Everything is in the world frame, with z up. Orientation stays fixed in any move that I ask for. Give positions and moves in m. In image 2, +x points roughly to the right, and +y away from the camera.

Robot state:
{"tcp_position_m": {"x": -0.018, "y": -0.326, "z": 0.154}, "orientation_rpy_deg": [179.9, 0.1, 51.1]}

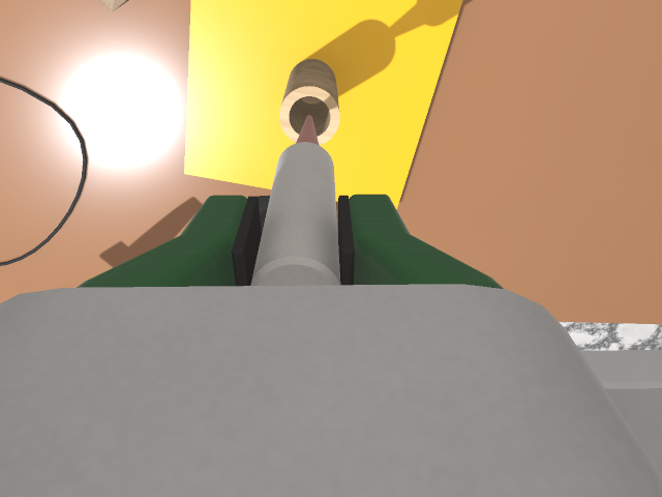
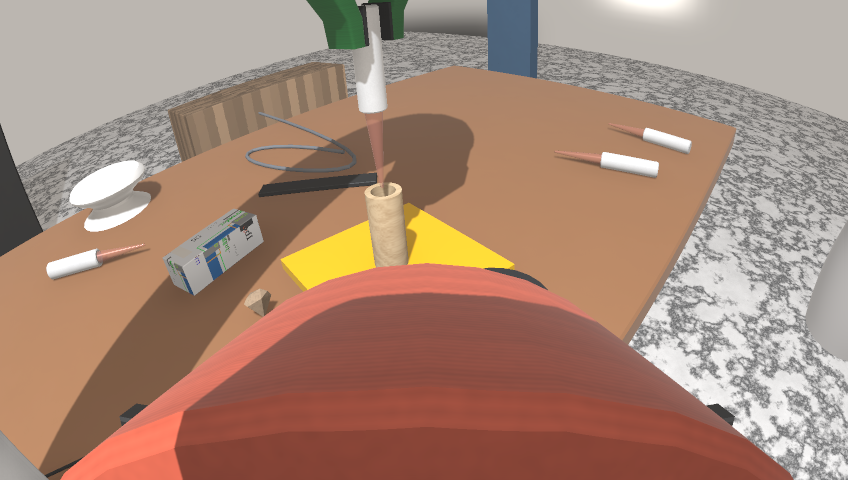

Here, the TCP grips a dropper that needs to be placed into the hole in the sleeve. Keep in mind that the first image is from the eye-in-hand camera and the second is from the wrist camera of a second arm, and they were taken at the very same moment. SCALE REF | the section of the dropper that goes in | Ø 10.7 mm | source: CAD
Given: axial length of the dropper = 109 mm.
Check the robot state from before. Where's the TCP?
{"x": -0.018, "y": -0.326, "z": 0.154}
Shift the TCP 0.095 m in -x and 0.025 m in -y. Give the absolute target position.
{"x": -0.113, "y": -0.351, "z": 0.154}
